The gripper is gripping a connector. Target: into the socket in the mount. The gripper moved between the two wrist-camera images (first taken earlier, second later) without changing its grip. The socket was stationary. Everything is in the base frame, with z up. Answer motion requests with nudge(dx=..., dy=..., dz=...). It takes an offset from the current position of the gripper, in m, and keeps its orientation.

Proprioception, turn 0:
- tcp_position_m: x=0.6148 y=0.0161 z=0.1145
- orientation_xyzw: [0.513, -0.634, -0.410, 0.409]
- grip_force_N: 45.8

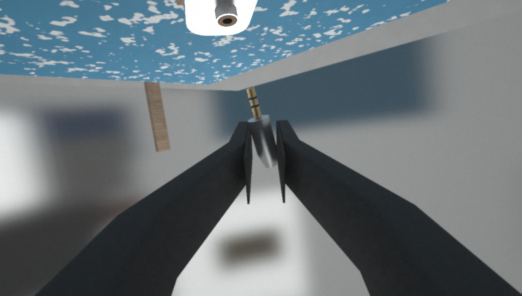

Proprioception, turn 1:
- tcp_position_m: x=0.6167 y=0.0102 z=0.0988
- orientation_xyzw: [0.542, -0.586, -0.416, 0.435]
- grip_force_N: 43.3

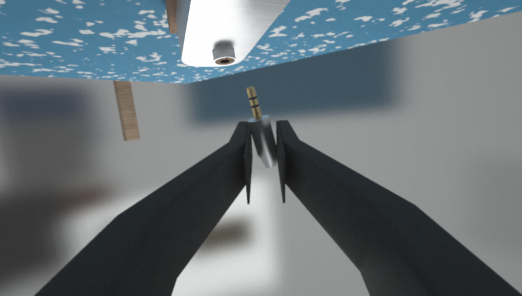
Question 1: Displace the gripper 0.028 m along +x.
nudge(dx=0.0280, dy=0.0000, dz=0.0000)
